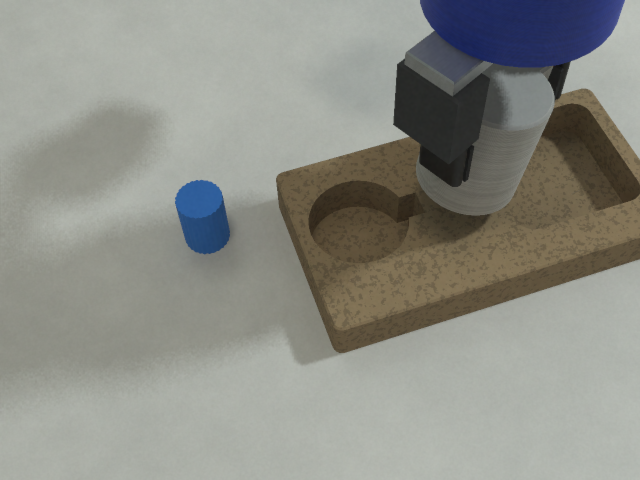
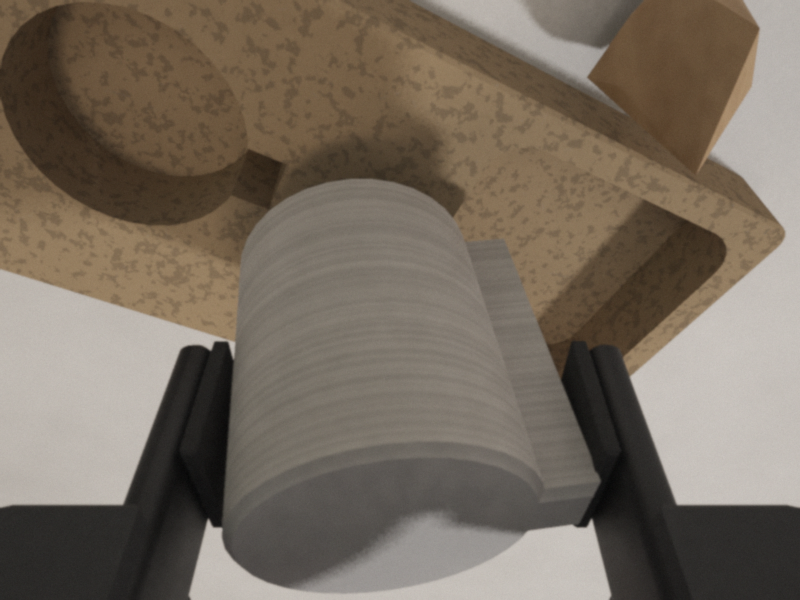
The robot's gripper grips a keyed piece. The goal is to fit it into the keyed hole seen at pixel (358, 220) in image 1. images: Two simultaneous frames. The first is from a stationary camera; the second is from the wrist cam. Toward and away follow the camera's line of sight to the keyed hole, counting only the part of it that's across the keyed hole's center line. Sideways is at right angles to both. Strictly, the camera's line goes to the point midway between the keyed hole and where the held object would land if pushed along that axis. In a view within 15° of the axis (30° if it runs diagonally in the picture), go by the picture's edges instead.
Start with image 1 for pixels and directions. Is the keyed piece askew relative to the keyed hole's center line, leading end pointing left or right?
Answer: left

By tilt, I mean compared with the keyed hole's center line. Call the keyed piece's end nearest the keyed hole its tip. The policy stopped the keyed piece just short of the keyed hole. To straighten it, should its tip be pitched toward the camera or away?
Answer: Its tip should be pitched away from the camera.

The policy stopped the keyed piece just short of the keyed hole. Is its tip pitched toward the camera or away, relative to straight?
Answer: Its tip is pitched toward the camera.

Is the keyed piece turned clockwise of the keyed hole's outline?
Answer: No.

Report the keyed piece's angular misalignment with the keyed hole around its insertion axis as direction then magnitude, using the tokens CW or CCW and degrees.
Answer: CCW 26.1

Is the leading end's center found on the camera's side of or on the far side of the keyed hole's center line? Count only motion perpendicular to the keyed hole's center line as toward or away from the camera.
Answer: far side

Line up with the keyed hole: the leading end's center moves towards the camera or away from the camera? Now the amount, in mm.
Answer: 18 mm towards
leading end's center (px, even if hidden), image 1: (465, 177)
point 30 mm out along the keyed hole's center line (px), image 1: (359, 175)
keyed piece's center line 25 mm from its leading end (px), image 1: (481, 134)
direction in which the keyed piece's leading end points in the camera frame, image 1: [-0.12, 0.59, 0.80]
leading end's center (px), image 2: (355, 269)
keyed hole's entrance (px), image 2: (128, 128)
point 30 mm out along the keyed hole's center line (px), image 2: (55, 228)
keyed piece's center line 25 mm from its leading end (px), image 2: (369, 377)
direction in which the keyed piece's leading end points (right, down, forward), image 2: [-0.14, -0.71, 0.69]
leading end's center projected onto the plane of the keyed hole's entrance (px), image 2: (358, 230)
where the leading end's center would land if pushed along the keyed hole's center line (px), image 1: (461, 195)

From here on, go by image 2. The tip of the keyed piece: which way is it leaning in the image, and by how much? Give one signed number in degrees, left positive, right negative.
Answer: 8.6°

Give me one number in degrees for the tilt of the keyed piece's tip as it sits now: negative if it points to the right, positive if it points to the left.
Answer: +8.6°
